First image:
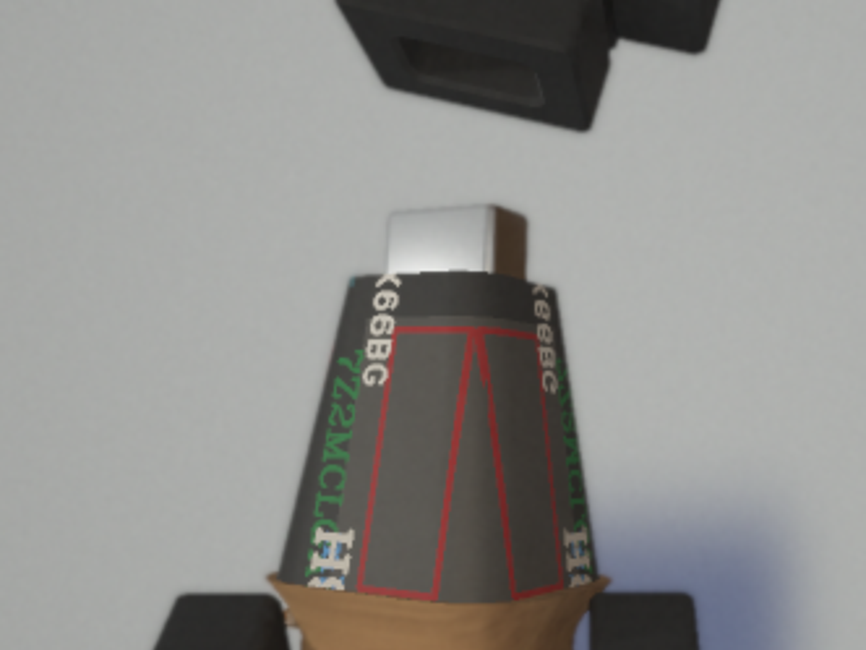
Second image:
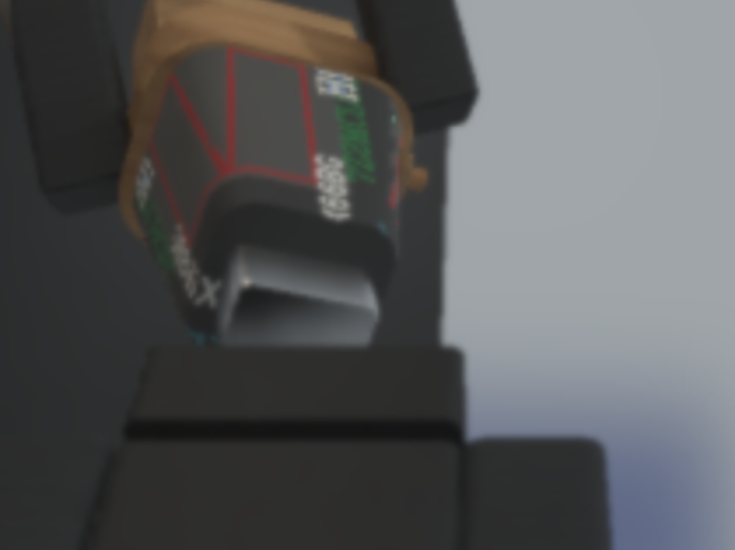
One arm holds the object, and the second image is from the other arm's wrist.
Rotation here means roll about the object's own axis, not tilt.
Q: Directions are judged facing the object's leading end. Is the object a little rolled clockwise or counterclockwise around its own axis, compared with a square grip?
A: Clockwise
